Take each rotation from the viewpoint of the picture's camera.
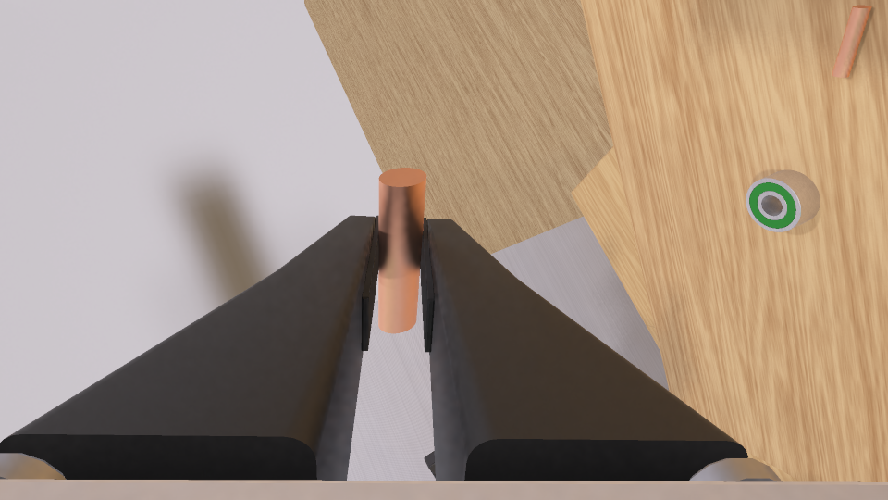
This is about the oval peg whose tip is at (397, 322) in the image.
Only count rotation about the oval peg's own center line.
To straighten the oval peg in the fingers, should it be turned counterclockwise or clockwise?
Clockwise
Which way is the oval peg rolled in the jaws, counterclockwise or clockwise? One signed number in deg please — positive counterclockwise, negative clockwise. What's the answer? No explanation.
25
